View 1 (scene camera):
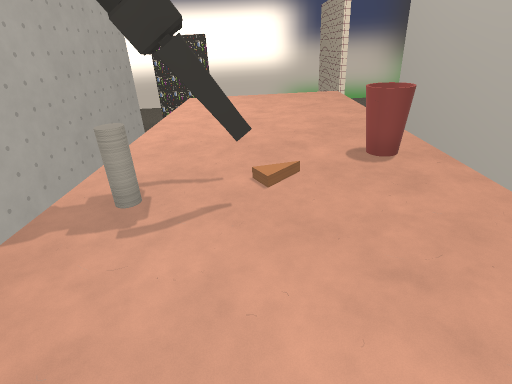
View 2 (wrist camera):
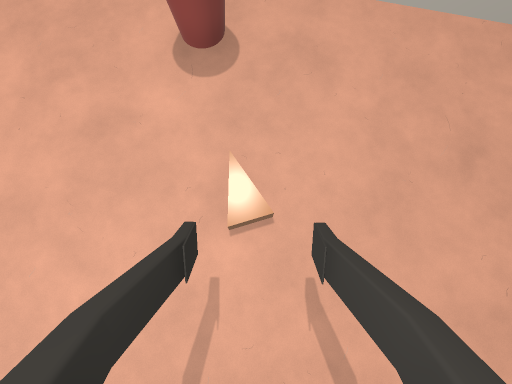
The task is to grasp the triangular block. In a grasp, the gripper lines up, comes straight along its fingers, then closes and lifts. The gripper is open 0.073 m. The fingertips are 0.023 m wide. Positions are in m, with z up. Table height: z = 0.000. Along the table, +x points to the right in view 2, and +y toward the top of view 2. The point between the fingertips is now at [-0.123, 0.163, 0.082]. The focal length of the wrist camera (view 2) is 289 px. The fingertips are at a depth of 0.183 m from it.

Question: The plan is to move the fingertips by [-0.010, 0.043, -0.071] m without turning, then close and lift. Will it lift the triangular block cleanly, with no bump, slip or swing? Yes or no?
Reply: Yes

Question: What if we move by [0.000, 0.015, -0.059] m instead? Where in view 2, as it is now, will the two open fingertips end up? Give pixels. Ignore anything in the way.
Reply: [211, 230] and [298, 230]

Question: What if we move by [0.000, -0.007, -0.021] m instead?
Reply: [202, 252] and [307, 253]

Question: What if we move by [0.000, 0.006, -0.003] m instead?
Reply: [198, 229] and [311, 230]

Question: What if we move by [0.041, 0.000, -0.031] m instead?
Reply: [261, 244] and [360, 245]

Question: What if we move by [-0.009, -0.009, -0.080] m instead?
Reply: [203, 261] and [285, 261]

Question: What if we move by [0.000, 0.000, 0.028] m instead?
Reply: [187, 230] and [322, 231]

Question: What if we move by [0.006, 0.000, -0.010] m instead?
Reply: [209, 240] and [318, 241]
